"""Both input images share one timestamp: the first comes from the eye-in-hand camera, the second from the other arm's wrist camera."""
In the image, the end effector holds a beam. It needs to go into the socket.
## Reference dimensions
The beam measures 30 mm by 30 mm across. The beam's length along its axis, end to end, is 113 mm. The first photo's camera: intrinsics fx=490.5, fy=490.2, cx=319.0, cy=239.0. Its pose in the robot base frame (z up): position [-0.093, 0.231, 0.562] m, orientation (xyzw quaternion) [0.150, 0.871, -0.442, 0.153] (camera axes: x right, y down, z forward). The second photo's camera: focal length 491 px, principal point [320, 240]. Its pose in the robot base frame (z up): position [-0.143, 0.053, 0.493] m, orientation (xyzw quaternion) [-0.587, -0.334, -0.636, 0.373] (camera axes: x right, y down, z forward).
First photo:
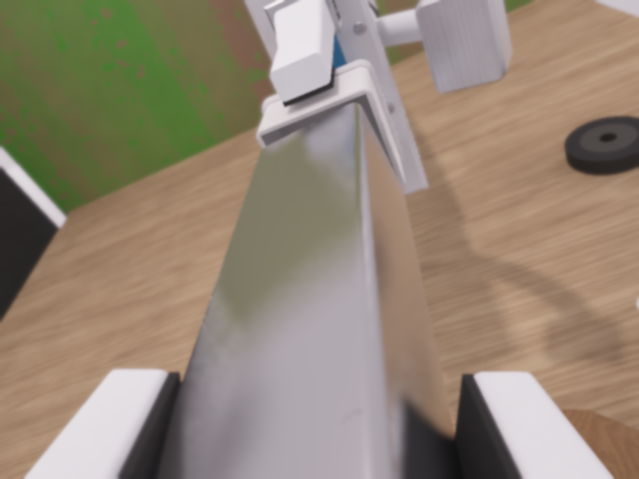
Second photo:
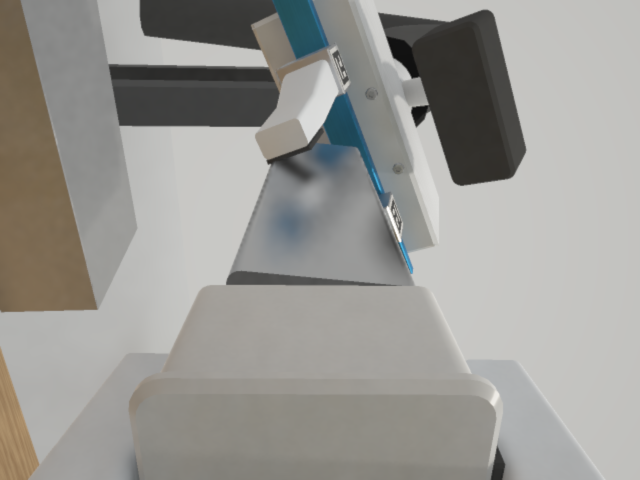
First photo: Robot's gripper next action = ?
Roll the beam 5° clockwise, as seen from its rear end. Then guide it straight in.
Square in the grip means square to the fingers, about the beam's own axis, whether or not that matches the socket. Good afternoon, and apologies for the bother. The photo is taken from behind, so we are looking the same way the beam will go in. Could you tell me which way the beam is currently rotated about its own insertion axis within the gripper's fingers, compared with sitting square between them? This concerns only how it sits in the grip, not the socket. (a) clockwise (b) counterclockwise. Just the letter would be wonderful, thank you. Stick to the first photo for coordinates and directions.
b
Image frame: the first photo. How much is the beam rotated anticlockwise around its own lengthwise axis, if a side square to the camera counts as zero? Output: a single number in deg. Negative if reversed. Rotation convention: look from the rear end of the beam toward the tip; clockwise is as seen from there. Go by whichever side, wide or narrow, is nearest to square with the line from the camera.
30
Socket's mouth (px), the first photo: [333, 163]
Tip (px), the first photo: [332, 173]
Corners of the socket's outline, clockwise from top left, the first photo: [260, 135], [365, 93], [402, 190], [305, 223]
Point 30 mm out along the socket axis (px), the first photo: [331, 220]
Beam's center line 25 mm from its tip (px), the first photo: [330, 221]
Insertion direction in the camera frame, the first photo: [0.04, -0.56, 0.83]
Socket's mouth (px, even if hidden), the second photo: [315, 383]
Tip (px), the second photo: [315, 361]
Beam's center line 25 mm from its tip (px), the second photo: [315, 290]
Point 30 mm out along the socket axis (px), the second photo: [314, 291]
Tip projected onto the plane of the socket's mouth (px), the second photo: [315, 383]
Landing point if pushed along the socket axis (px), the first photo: [333, 163]
